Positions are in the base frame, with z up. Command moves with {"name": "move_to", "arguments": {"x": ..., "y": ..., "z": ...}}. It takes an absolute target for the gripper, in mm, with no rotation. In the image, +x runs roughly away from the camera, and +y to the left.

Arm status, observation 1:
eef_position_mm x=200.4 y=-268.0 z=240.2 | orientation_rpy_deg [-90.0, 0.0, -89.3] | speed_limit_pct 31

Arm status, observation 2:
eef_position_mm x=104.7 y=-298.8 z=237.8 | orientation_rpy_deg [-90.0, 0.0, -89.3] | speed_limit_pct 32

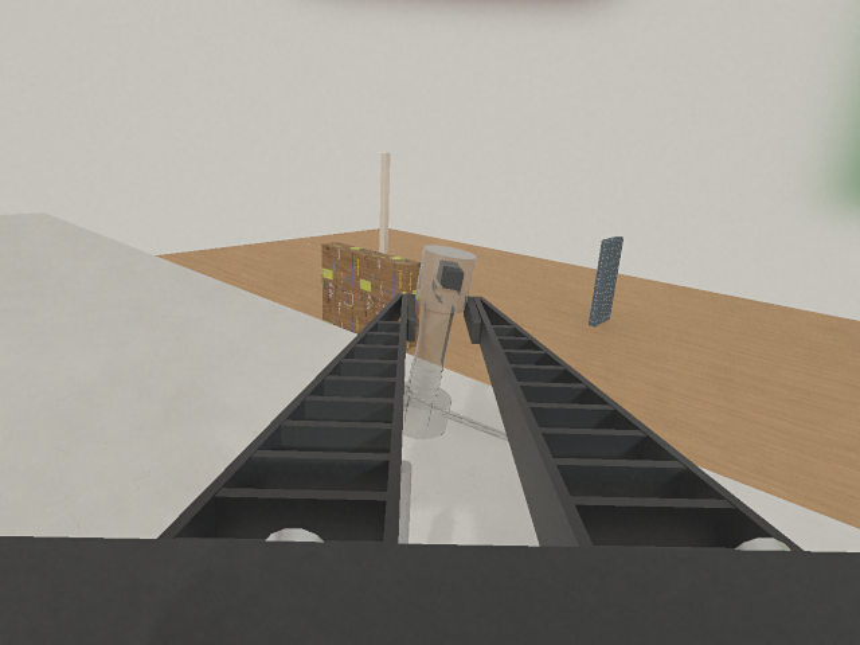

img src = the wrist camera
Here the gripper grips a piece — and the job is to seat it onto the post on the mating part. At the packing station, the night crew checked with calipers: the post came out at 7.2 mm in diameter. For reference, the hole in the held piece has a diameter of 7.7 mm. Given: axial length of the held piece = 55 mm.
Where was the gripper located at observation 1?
x=200.4 y=-268.0 z=240.2
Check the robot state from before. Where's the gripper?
x=104.7 y=-298.8 z=237.8
